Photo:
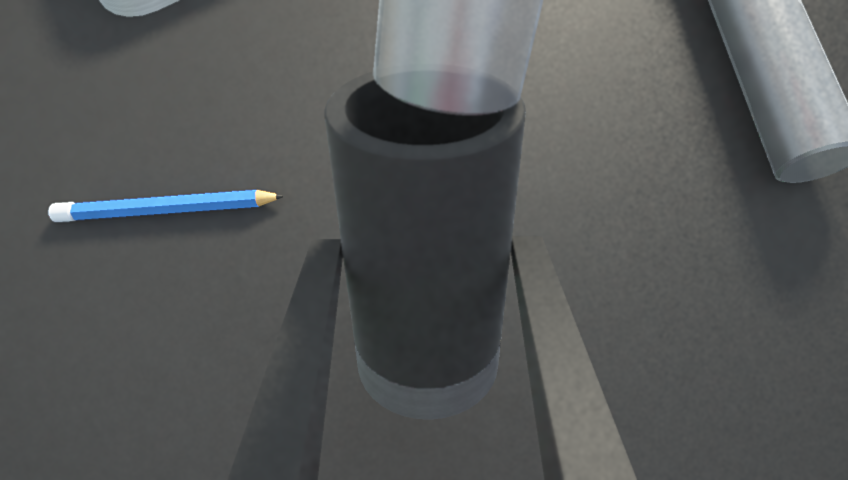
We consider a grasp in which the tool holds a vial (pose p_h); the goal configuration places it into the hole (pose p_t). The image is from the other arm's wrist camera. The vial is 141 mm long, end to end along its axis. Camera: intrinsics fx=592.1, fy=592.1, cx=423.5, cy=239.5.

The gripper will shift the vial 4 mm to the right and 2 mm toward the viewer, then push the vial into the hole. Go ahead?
Not yet. That move goes the wrong way. Tilt the vial's back end 8 degrees to the left and 5 degrees toward the viewer, pivoting on its tip. Move the vial 4 mm to the left and 2 mm toward the viewer. Then guide it straight in.
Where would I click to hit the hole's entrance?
[424, 104]
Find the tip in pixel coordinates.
[446, 86]
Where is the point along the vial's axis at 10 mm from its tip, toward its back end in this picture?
[455, 34]
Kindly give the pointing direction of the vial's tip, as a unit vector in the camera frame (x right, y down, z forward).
[-0.13, 0.81, 0.57]
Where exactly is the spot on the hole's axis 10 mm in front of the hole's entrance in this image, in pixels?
[424, 53]
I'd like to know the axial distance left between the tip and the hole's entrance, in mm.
3 mm
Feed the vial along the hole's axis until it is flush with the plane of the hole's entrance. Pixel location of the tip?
[446, 99]
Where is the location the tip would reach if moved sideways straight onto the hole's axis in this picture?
[424, 91]
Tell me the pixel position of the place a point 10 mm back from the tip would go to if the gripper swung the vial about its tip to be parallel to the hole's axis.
[447, 35]
